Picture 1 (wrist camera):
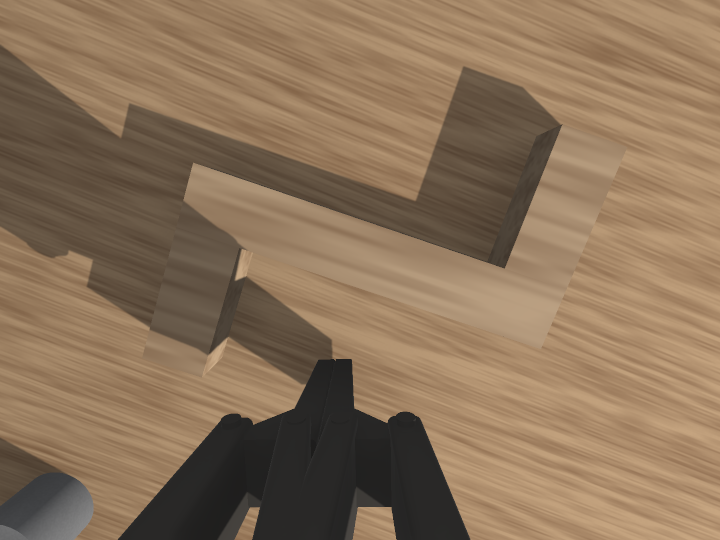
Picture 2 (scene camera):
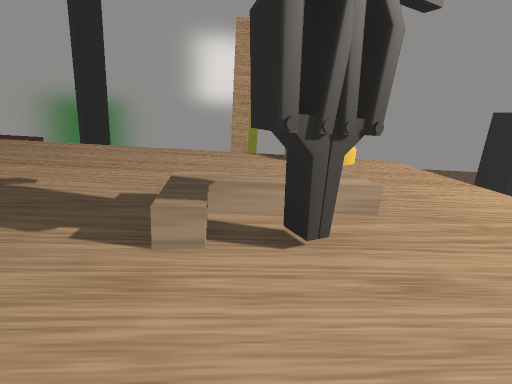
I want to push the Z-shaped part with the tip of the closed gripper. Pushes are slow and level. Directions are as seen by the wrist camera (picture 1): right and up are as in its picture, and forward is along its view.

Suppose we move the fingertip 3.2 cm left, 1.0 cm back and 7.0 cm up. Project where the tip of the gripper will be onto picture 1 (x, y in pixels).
(233, 174)

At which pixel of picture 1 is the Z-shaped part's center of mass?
(371, 255)

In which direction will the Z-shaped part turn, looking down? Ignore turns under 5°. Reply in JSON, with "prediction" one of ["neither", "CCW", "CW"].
{"prediction": "CW"}
